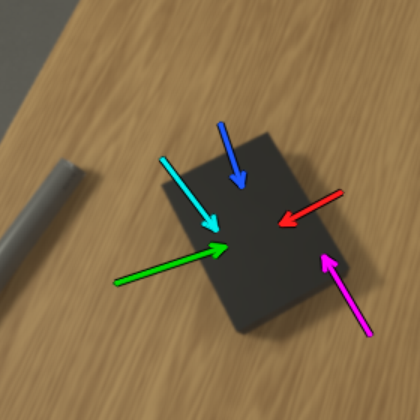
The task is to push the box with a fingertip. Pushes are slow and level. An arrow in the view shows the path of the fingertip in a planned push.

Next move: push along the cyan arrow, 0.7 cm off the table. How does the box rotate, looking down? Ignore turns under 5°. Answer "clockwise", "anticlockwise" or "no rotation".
anticlockwise
